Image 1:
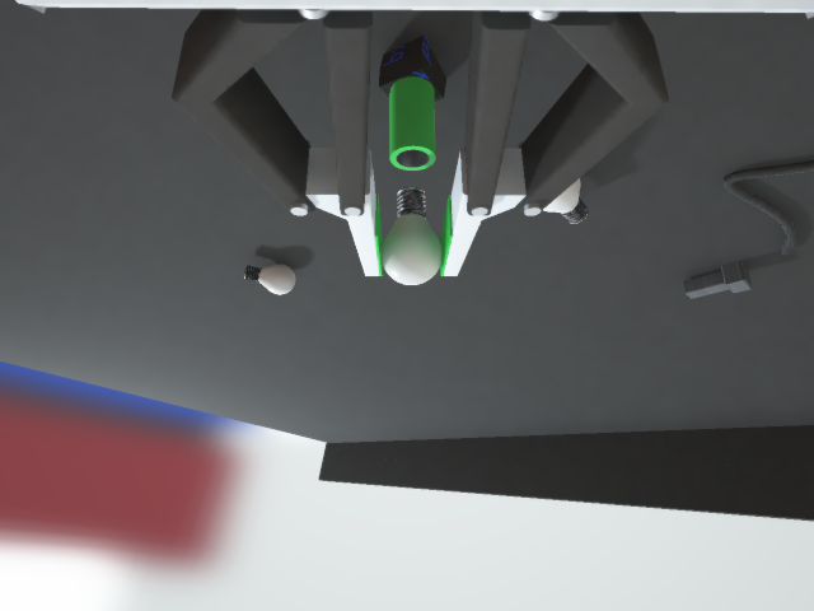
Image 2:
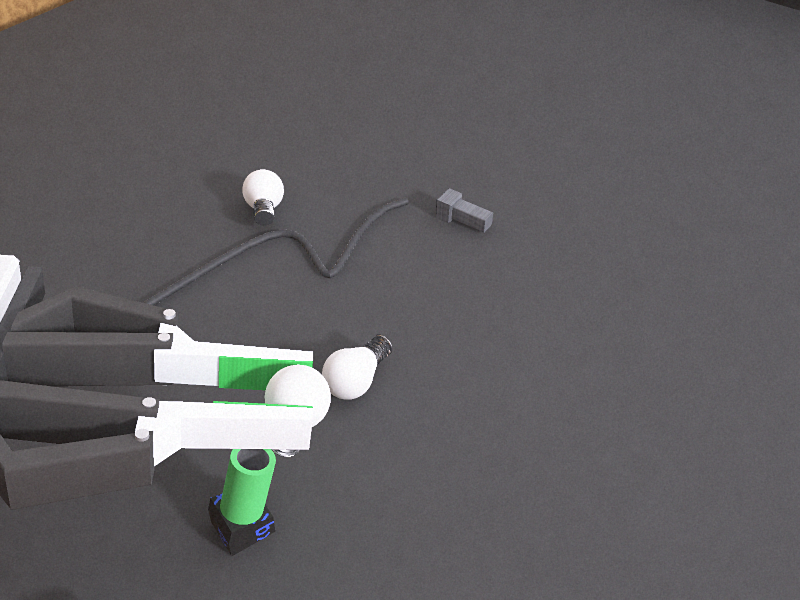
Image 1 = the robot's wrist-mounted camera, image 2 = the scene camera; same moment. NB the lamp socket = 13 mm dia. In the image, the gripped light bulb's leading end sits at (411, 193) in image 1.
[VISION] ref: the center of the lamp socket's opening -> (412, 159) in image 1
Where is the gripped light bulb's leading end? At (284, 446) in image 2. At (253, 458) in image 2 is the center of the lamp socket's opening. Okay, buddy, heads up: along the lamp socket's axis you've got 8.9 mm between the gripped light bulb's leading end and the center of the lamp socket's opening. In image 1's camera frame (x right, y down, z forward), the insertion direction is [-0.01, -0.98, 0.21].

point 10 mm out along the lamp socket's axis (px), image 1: (412, 182)
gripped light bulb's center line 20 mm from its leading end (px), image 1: (411, 238)
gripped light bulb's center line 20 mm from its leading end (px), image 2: (294, 410)
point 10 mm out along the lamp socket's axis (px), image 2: (257, 440)
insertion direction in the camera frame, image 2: [-0.26, 0.79, 0.56]
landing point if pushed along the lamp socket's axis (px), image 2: (280, 462)
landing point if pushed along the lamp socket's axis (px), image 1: (411, 173)

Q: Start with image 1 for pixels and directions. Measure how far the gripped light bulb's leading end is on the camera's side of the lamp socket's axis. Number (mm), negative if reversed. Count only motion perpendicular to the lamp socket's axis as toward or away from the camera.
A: -11

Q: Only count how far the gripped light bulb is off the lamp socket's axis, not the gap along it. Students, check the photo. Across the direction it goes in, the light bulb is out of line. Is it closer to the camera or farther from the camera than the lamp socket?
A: Farther

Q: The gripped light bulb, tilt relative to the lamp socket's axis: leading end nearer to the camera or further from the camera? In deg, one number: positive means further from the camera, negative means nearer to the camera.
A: 0.0

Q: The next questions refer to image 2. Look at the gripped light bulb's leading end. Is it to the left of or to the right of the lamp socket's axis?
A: right

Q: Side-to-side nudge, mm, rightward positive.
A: -11 mm

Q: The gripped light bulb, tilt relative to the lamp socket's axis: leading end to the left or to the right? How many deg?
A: 0.0°

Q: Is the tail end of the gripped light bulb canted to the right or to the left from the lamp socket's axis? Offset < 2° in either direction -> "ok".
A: ok
